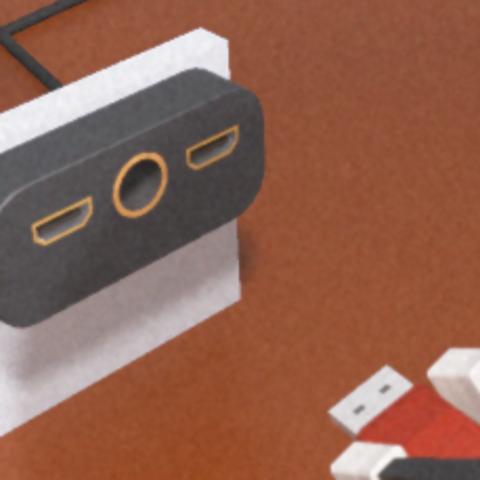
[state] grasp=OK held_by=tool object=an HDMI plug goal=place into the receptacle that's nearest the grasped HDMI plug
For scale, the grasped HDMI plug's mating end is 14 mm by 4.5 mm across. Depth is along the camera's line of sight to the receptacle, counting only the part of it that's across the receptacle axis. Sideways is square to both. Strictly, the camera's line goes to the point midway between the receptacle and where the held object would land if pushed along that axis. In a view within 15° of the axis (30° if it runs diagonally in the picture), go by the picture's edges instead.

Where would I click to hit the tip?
[359, 396]

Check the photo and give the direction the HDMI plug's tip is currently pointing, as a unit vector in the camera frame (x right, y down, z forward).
[-0.56, -0.29, 0.78]

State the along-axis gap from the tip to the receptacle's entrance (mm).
90 mm

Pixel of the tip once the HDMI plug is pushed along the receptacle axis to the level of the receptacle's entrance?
[61, 207]

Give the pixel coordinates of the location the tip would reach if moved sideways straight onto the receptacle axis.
[360, 414]

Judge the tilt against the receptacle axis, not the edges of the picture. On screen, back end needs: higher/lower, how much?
Higher, 4°

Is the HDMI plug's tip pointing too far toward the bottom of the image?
No

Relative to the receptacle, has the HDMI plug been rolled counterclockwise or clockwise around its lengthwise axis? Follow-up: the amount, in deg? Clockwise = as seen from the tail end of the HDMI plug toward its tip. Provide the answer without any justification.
Counterclockwise, 15 degrees

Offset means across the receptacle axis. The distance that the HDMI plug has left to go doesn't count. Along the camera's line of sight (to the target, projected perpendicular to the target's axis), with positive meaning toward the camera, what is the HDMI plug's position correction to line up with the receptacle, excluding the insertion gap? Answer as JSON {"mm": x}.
{"mm": -3}

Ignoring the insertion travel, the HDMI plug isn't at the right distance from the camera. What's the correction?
Move it farther from the camera.
